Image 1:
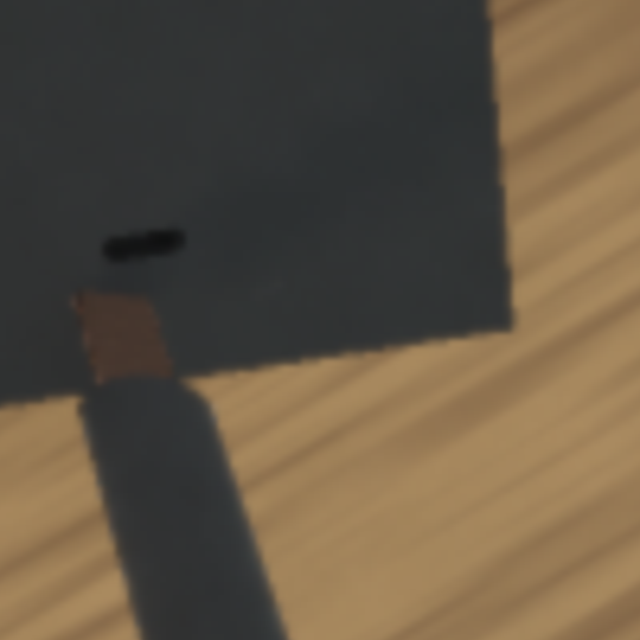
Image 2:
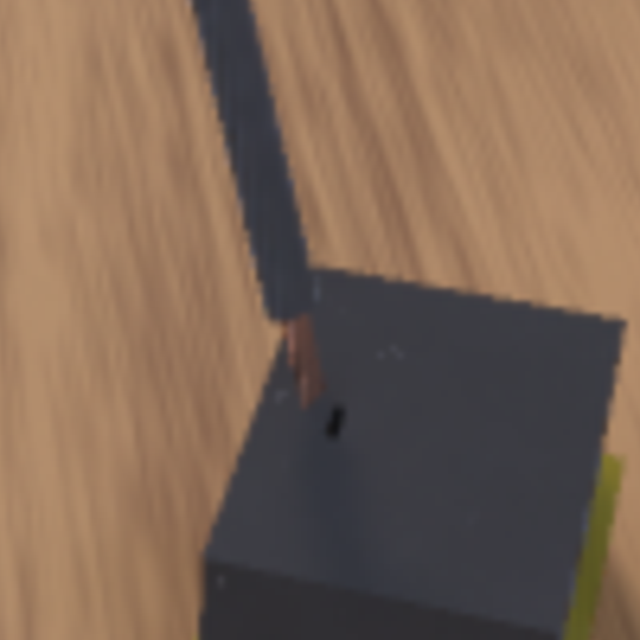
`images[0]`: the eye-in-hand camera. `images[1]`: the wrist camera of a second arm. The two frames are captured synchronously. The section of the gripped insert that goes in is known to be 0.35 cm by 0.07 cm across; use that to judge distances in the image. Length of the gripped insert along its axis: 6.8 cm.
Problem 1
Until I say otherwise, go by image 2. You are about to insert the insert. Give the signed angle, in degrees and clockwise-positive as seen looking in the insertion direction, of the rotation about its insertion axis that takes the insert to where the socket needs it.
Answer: -12°
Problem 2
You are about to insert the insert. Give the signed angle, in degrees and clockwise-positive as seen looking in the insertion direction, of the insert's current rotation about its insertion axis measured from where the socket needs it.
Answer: +12°
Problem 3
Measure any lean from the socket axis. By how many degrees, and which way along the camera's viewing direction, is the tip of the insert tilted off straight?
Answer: 16° toward the camera
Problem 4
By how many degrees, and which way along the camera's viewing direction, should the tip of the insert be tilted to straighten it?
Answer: 16° away from the camera
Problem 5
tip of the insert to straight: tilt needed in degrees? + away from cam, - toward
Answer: +16°
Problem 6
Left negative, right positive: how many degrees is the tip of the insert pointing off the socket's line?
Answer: 15°
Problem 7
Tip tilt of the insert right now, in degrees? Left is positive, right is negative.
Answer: -15°
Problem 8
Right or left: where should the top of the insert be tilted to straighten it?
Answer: right
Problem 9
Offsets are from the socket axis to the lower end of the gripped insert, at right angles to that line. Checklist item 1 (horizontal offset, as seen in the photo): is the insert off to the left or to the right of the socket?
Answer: Left
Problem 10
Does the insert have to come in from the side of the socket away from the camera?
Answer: Yes
